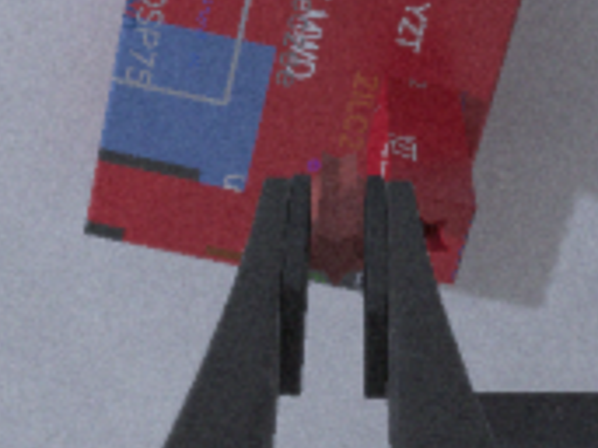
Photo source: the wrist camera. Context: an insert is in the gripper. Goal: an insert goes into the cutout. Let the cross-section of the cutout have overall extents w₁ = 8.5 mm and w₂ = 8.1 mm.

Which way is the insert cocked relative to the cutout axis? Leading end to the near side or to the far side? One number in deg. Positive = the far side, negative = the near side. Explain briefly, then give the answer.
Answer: If it were straight, the insert would be seen about 26° from end-on
It's seen about 20° from end-on
Its tail end leans 26 - 20 = 6° to the near side, so its leading end points to the far side
Answer: 6
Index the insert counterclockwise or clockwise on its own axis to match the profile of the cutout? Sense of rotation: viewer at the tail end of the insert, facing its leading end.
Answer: Clockwise
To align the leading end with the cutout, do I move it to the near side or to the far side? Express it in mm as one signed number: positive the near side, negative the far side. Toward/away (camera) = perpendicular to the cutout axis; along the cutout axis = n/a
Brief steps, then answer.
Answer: Leading end at [338, 173], cutout at [422, 239]
Gap along the axis ≈ 0.5 mm
Pushed straight in, it lands at [338, 171]
Its miss has a component of 69.4 px to the near side
Scale that way ≈ 6.24 px/mm
Offset = 69.4 / 6.24 = 11.1 mm
Answer: -11.1
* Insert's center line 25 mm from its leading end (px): [336, 242]
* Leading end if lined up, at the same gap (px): [422, 240]
